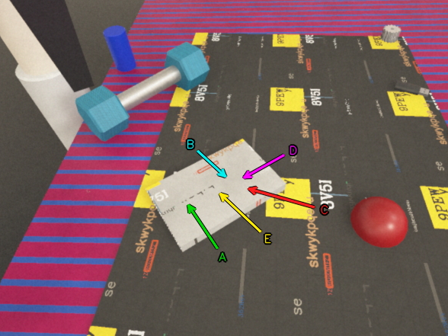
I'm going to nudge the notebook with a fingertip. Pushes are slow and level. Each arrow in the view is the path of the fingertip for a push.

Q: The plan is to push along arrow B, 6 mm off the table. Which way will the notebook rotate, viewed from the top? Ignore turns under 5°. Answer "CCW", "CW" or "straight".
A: CW
